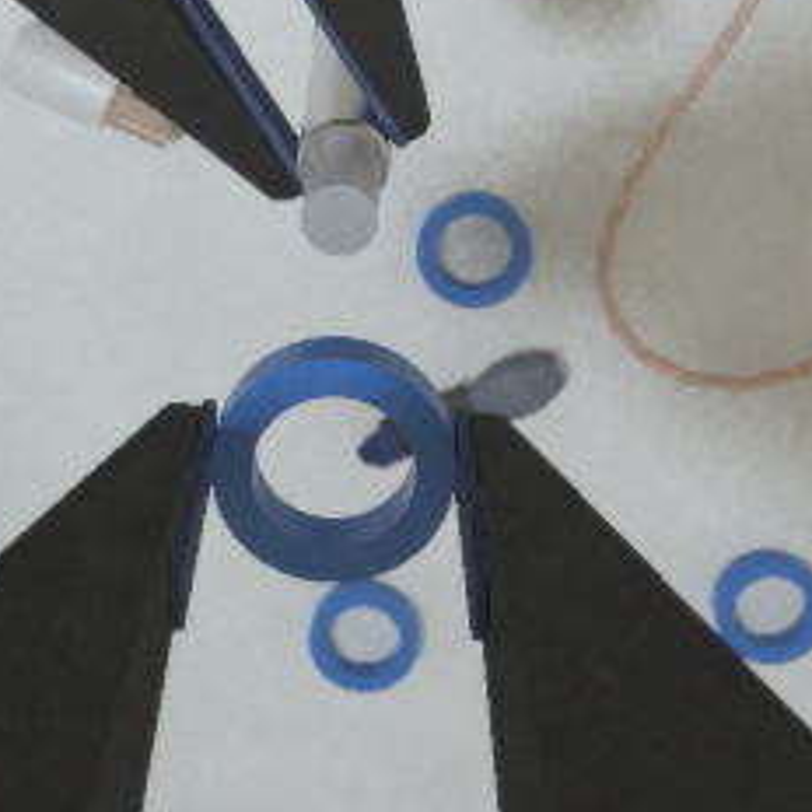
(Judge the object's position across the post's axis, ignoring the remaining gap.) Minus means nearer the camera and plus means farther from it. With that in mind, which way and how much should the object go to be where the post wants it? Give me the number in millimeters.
-26 mm
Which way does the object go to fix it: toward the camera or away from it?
Toward the camera, 26 mm.
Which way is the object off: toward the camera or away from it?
Away from the camera, 26 mm.
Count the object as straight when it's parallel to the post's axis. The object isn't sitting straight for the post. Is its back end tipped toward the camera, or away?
Toward
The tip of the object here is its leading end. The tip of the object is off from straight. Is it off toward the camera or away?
away
